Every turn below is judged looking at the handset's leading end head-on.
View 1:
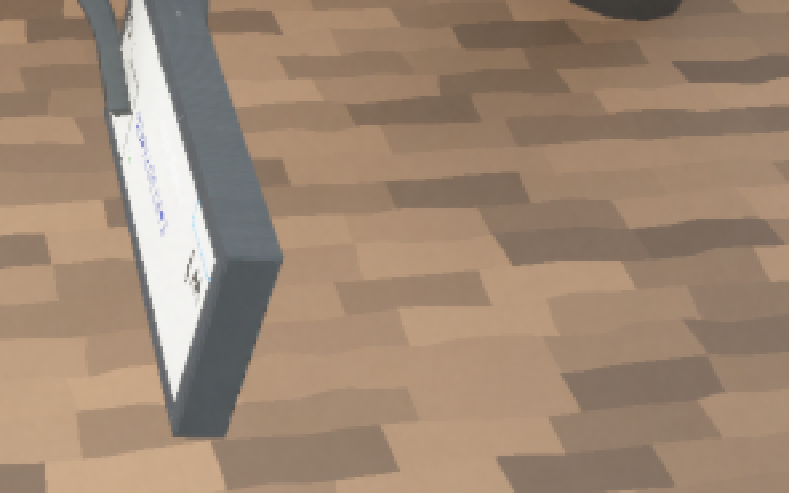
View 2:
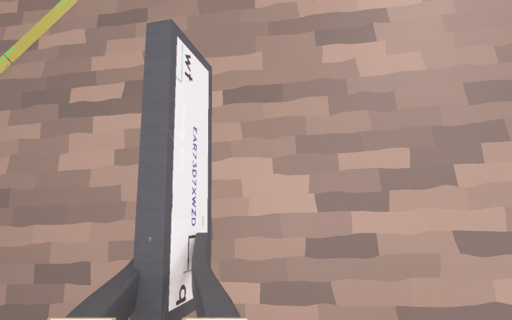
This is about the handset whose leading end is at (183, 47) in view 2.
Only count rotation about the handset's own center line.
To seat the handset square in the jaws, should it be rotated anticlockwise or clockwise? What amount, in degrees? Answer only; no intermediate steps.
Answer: 17° anticlockwise
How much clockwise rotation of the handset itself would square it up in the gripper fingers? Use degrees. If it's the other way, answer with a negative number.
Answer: -17
